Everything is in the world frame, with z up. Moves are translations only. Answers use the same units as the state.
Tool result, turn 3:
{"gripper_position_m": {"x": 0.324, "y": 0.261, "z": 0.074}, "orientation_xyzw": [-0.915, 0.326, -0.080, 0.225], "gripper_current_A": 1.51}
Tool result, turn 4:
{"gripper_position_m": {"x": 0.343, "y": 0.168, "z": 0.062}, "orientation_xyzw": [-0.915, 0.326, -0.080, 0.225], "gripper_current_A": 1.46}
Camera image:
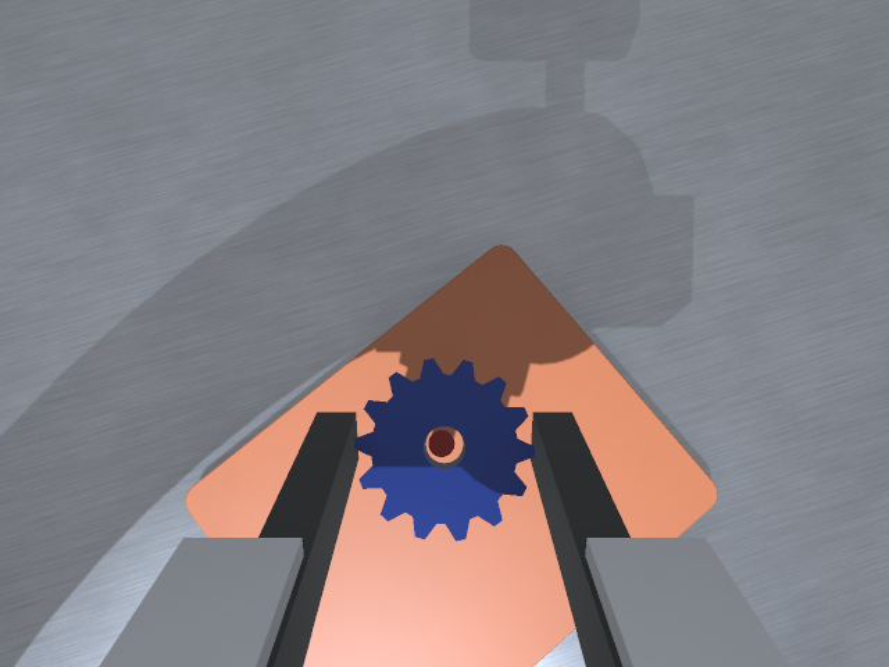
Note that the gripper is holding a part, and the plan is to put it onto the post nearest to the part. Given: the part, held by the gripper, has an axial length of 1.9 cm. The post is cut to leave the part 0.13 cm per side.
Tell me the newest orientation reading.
[-0.915, 0.326, -0.080, 0.225]
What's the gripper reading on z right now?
0.062
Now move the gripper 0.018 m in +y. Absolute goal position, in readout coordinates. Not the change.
{"x": 0.343, "y": 0.186, "z": 0.062}
